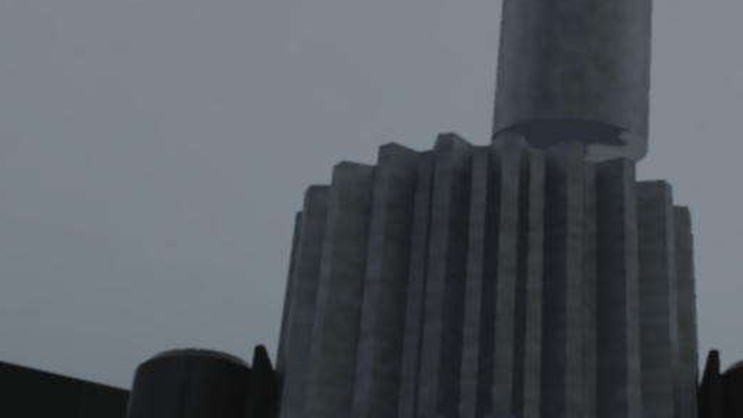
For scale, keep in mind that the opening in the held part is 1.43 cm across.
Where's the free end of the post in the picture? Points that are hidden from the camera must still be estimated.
(569, 147)
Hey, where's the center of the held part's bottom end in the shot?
(496, 233)
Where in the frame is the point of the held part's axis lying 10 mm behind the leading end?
(490, 358)
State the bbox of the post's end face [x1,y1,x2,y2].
[491, 118, 648, 173]
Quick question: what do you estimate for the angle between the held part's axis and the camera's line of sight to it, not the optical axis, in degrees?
63
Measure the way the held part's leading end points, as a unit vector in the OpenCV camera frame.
[-0.01, -0.81, 0.59]
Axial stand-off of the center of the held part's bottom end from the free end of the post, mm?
10.2 mm
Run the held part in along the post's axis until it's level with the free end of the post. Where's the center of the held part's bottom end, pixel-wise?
(505, 108)
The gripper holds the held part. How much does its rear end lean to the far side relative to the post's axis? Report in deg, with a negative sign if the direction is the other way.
-10
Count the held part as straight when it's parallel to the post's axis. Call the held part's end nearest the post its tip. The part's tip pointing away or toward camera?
away
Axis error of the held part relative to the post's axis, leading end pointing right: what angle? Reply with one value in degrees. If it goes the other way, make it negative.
-2
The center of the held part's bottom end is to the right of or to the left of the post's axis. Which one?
left
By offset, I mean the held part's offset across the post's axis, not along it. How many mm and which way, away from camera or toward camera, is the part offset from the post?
7.8 mm toward the camera.
